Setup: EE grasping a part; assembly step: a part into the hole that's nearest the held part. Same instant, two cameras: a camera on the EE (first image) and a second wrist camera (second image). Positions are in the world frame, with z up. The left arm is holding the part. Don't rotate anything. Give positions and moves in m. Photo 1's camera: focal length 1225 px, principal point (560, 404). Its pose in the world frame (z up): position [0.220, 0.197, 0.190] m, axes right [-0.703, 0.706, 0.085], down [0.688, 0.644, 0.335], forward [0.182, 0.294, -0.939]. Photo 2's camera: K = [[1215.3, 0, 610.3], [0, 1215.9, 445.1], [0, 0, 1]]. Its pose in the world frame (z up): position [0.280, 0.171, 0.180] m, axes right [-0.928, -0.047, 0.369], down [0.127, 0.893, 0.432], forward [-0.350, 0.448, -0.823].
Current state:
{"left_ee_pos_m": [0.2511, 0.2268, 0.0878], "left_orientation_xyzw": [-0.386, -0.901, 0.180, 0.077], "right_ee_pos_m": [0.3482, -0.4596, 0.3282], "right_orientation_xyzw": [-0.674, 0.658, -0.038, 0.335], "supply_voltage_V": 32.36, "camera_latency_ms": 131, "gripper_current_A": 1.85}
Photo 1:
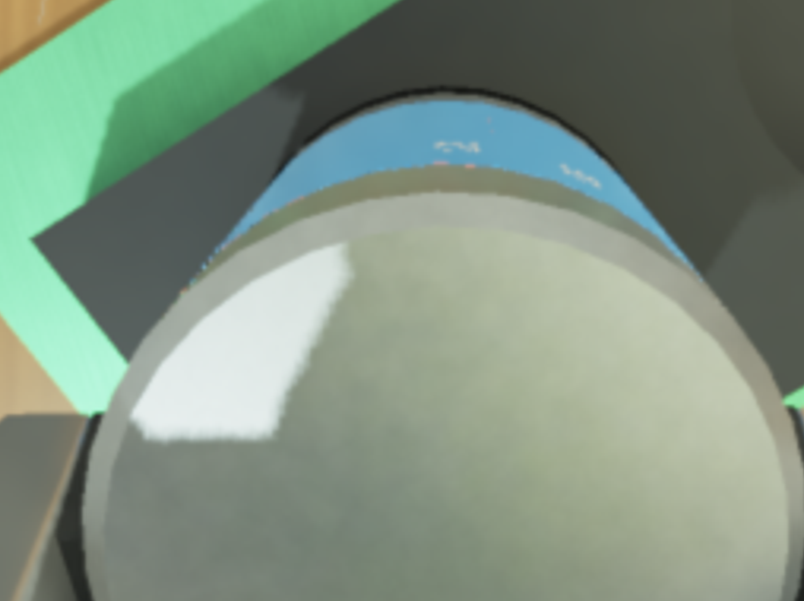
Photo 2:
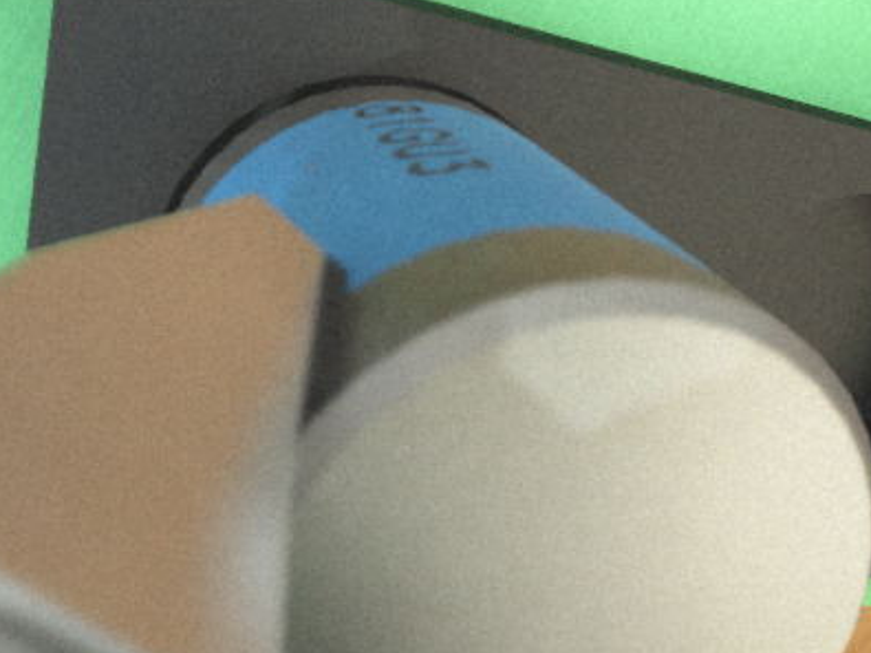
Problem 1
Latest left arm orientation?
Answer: [-0.386, -0.901, 0.180, 0.077]

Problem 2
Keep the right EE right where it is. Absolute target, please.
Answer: [0.3482, -0.4596, 0.3282]

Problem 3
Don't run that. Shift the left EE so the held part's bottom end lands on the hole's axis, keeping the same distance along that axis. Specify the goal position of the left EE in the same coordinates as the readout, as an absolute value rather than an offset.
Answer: [0.2511, 0.2268, 0.0878]
